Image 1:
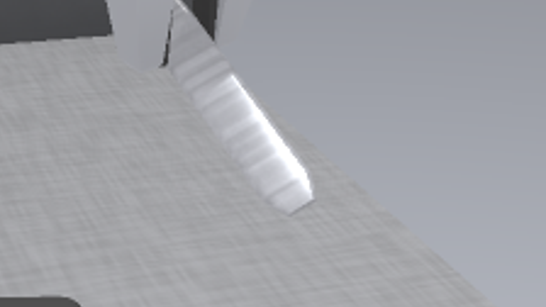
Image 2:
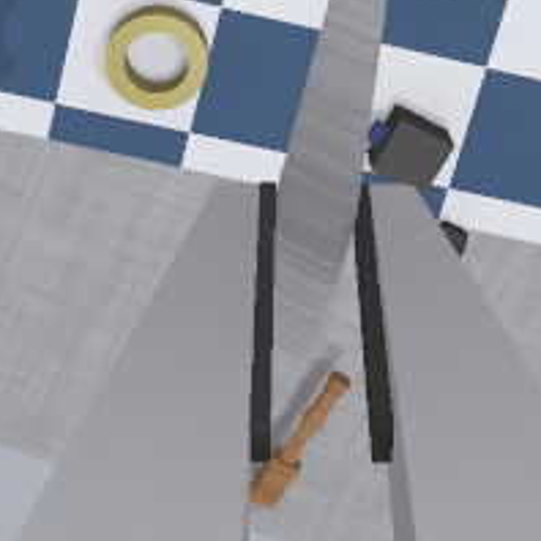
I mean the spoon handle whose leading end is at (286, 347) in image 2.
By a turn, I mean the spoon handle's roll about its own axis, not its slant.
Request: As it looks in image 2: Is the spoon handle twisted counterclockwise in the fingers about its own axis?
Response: No
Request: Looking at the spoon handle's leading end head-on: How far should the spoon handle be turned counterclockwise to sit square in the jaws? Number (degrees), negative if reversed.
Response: -27
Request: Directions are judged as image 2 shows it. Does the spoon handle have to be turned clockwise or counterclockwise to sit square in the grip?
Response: Counterclockwise
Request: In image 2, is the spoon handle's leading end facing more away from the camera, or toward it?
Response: Away
